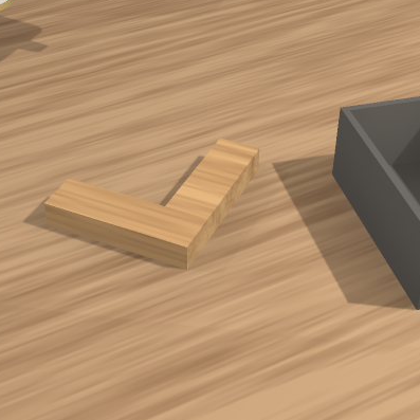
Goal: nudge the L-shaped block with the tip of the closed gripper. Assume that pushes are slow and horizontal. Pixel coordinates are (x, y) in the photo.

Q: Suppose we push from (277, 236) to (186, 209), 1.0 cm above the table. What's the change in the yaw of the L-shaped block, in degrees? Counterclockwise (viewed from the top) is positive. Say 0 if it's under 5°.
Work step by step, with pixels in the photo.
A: In the photo, it goes mostly left.
The center of mass is at (167, 205).
The push's line passes through the center of mass.
Pushing left, through the center of mass, slides it with almost no turn.
Answer: 0
